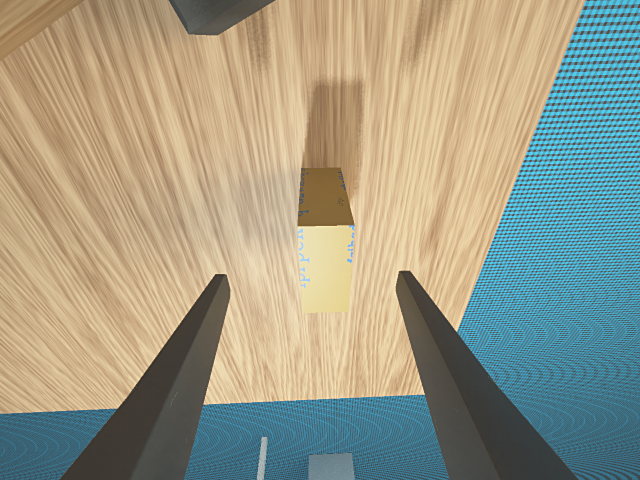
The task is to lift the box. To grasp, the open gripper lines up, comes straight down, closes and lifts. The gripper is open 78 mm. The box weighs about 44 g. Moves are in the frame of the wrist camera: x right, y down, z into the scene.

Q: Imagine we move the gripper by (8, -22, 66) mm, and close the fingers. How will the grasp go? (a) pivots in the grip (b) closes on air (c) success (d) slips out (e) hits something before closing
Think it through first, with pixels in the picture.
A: Open fingertips: (270, 236) and (382, 234)
Their height above the table: 48 mm
Way in: clear.
The fingers overlap it by 36 mm from their tips.
Width at the pads: 30 mm
Once gripped, the pads press on it head-on.
Weight: about 44 g
Center of mass: (323, 234), 4 mm horizontally from the middle of where it's gripped
The pads can hold that.
Answer: c
